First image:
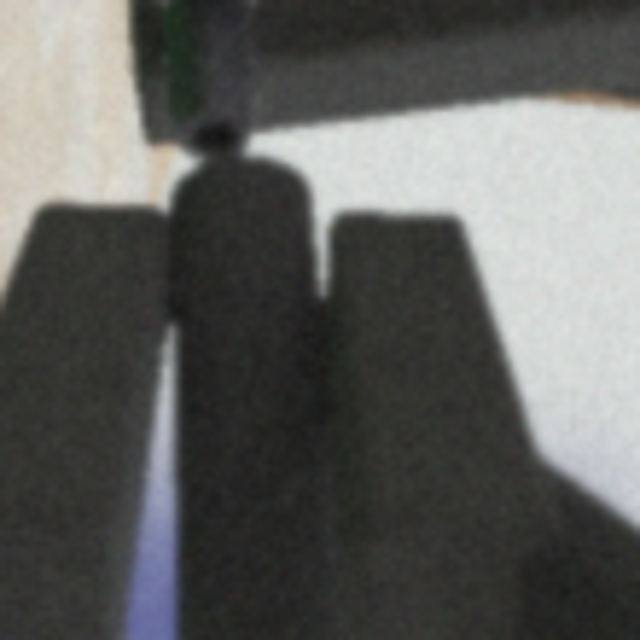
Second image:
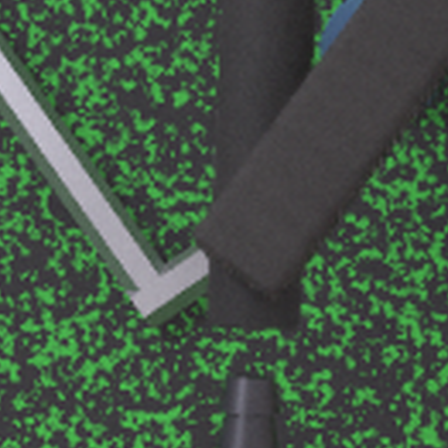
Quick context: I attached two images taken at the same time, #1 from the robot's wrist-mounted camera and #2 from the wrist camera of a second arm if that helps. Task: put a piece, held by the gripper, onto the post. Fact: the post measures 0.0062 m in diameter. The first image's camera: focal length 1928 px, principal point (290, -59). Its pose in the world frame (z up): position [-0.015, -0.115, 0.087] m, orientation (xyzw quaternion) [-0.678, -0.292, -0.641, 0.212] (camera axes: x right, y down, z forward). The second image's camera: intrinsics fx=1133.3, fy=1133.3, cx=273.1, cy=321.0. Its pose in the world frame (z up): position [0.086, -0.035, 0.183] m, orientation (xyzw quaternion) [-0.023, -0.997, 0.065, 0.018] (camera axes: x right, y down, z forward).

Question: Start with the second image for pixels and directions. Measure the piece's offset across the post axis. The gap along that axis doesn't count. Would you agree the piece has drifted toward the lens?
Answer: Yes
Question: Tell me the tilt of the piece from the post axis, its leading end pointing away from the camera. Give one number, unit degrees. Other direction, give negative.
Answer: 0
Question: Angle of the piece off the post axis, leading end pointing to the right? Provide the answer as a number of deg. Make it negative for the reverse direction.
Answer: 0
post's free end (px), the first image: (214, 138)
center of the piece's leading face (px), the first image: (240, 198)
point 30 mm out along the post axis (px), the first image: (232, 572)
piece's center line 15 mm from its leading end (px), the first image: (252, 405)
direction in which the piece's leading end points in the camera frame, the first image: [-0.06, -0.68, 0.73]
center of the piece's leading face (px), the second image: (252, 327)
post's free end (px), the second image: (251, 376)
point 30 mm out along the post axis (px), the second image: (266, 66)
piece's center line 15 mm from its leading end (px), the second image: (260, 170)
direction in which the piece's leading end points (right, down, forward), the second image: [-0.05, 1.00, 0.05]
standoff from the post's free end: 4.9 mm
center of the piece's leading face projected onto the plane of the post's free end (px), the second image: (249, 377)
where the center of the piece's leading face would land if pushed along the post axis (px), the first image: (237, 138)
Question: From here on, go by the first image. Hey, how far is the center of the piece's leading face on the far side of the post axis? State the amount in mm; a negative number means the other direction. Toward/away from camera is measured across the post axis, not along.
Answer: 0.1
